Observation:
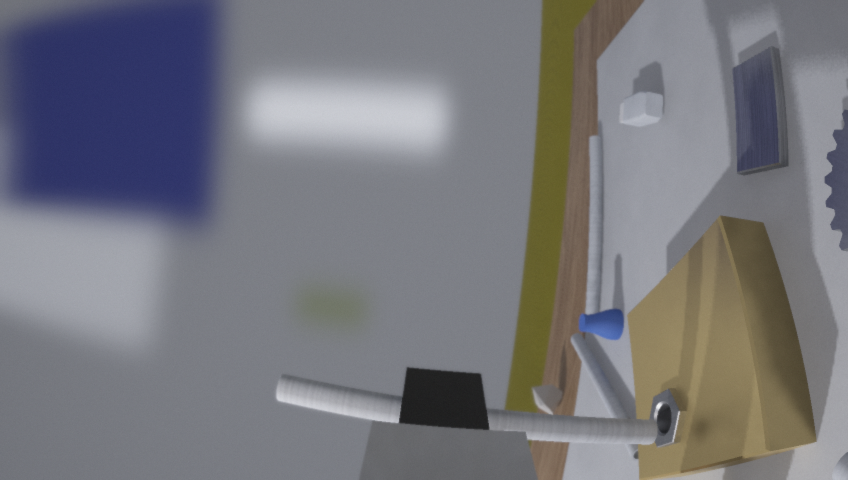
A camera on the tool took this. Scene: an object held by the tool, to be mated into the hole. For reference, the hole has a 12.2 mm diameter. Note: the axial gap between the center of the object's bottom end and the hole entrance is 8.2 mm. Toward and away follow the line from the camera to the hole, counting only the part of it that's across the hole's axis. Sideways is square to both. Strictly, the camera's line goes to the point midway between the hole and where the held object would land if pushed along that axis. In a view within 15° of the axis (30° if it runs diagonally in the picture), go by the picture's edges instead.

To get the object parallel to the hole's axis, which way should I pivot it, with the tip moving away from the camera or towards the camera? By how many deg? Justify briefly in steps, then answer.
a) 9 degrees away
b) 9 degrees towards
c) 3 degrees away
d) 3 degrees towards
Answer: Tip at (650, 431)
50 mm back along its center line: (526, 425)
If it were straight, that would be at (524, 433)
The difference has a component of 1.6 px towards the camera
At about 0.7 px/mm, that's 1.6 / 0.7 = 2.3 mm
Its tail end leans asin(2.3 / 50) = 3° that way, so its tip points away from the camera
Final answer: d
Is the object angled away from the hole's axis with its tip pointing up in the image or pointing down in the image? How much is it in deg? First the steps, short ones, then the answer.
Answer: Tip at (650, 431)
50 mm back along its center line: (526, 425)
If it were straight, that would be at (524, 433)
The difference has a component of 7.7 px up in the image
At about 2.83 px/mm, that's 7.7 / 2.83 = 2.7 mm
Its tail end leans asin(2.7 / 50) = 3° that way, so its tip points down in the image
Final answer: 3 degrees down
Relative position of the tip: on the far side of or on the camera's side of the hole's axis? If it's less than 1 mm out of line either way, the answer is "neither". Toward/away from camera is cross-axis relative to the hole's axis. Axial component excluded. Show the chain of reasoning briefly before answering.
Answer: Tip at (650, 431), hole at (662, 418)
Gap along the axis ≈ 8.2 mm
Pushed straight in, it lands at (668, 430)
Its miss has a component of 6.6 px towards the camera
Scale that way ≈ 1.3 px/mm
Offset = 6.6 / 1.3 = 5.1 mm
Final answer: camera's side
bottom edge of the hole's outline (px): (662, 433)
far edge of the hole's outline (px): (655, 419)
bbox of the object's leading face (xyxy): [644, 419, 657, 444]
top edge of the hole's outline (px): (662, 403)
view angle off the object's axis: 58 degrees
